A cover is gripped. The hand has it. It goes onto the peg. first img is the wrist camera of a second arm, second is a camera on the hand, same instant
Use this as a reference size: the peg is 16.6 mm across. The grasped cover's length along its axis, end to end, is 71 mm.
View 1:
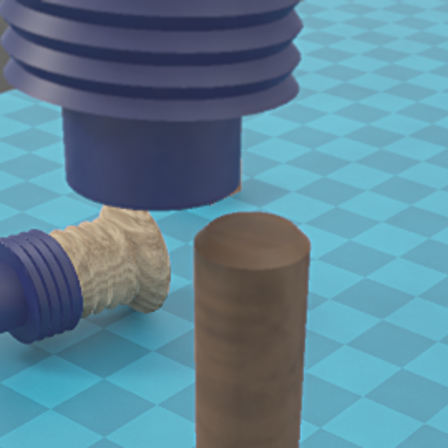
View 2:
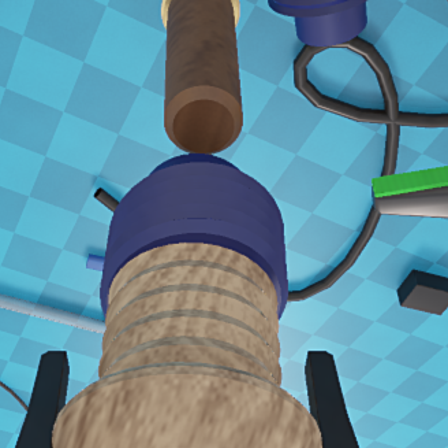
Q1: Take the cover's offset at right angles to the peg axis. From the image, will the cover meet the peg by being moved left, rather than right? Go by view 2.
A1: No
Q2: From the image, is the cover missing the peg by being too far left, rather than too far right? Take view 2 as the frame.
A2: Yes
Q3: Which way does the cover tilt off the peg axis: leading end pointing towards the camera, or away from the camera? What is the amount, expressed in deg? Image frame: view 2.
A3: 1 deg away
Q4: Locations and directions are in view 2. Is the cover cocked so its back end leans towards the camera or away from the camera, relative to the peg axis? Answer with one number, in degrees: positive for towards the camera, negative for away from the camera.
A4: 1
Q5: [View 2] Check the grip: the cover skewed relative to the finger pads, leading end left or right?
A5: Right
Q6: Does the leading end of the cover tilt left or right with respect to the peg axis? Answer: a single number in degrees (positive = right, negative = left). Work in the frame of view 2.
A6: 2
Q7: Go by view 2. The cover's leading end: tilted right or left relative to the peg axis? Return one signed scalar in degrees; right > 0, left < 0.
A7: 2
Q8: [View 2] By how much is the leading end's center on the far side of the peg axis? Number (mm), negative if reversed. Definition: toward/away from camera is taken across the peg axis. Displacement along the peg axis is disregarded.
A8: 14.5
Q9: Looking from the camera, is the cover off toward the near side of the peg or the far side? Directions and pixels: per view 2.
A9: Far side
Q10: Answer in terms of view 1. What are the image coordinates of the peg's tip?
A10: (252, 230)
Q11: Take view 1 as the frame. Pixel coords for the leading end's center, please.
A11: (153, 179)
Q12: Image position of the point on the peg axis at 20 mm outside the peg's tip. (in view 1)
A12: (255, 85)
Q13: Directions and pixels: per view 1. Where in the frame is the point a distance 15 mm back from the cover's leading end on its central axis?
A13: (152, 68)
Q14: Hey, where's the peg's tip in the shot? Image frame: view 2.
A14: (203, 127)
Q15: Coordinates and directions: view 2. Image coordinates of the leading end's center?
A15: (197, 199)
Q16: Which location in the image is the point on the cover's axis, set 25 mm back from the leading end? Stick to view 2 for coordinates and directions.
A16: (193, 281)
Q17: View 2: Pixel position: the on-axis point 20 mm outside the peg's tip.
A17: (205, 188)
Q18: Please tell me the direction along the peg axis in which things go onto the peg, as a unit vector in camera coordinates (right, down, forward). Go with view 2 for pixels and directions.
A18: [0.00, -0.77, 0.64]
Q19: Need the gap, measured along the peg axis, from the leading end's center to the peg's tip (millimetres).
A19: 5.2
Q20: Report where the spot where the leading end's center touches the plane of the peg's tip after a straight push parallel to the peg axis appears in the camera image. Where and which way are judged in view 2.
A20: (197, 184)
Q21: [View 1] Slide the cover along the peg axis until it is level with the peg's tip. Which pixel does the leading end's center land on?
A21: (154, 214)
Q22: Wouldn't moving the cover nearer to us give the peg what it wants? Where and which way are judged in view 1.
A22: Yes
